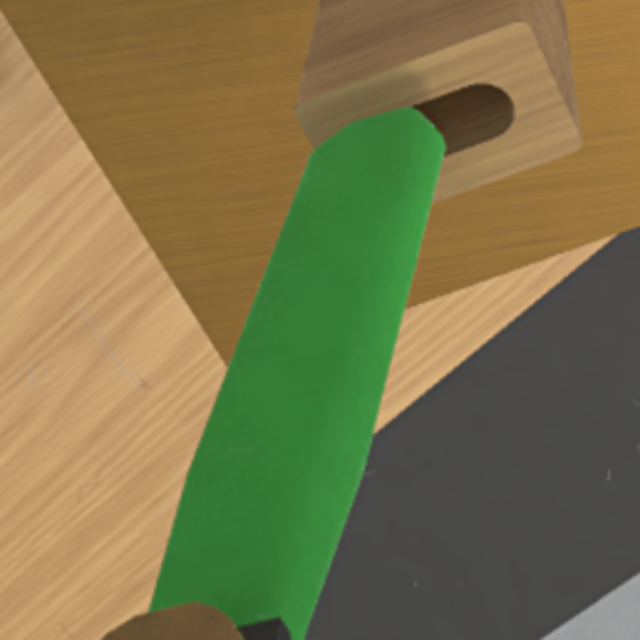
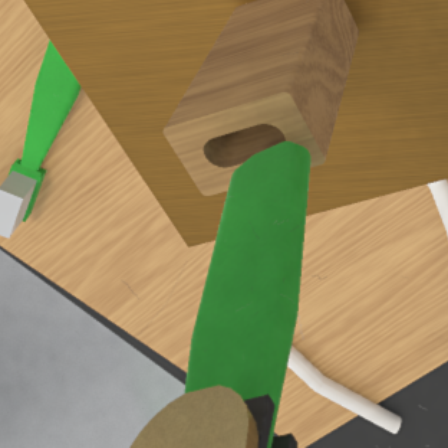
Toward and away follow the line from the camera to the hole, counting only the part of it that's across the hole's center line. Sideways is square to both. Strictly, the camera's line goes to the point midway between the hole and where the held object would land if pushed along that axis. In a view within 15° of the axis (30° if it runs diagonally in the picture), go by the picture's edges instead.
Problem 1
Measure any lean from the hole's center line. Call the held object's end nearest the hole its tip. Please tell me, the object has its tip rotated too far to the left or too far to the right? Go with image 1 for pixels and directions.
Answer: Too far to the right.
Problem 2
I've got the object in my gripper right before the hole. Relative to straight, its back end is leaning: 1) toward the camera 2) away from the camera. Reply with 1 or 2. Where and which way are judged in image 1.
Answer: 2
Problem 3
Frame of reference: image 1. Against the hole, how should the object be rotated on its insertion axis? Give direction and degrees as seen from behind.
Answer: Clockwise 1.8°
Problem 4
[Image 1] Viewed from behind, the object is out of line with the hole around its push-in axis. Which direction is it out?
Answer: Counterclockwise
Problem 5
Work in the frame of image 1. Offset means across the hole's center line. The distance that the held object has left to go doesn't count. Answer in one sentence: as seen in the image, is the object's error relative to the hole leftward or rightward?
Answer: Its error is leftward.
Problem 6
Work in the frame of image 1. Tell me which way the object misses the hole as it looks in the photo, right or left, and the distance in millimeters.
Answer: Left, 5.5 millimeters
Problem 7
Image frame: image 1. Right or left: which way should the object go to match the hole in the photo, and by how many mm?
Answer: Right, 5.5 mm
